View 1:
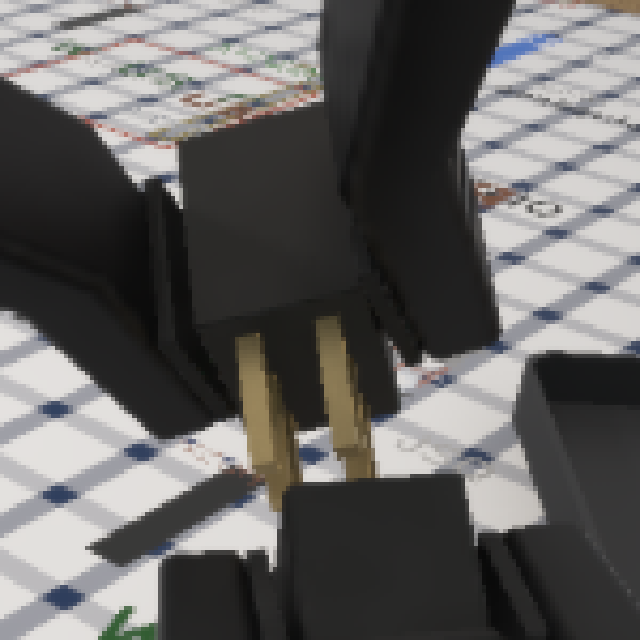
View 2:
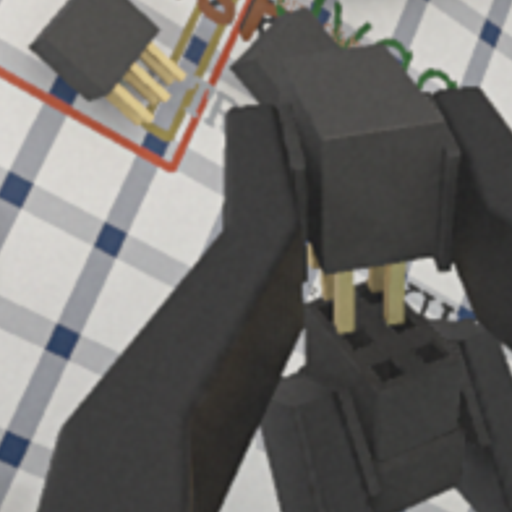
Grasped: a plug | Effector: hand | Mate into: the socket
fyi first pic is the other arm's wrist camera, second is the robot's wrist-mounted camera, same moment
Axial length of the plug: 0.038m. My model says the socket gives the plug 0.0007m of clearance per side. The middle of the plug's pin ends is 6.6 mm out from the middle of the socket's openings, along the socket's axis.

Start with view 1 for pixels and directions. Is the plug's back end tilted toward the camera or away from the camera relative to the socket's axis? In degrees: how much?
0°
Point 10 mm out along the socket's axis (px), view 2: [381, 282]
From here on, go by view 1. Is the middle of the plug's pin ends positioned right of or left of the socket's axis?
Left
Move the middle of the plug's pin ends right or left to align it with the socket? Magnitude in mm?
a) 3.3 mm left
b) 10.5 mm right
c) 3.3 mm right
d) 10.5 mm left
c
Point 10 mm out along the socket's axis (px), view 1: [347, 445]
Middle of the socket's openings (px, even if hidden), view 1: [360, 535]
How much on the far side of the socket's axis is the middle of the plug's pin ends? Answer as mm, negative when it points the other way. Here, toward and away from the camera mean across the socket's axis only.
+3.5
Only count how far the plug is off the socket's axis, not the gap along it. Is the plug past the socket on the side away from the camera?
Yes
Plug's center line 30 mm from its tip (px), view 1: [288, 252]
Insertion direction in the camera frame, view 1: [0.05, 0.91, -0.41]
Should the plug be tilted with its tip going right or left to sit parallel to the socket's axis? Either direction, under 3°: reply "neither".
neither
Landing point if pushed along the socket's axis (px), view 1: [328, 555]
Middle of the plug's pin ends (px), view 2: [353, 290]
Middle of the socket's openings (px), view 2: [379, 329]
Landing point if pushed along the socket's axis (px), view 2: [353, 320]
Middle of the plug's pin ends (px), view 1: [320, 497]
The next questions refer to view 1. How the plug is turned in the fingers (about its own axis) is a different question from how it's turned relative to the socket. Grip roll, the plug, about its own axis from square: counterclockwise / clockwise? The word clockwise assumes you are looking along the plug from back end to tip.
Counterclockwise
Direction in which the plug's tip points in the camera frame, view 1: [0.05, 0.91, -0.41]
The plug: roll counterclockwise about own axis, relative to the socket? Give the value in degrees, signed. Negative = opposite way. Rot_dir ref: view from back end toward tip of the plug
-15
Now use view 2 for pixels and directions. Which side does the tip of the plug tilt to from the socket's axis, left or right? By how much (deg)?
0°
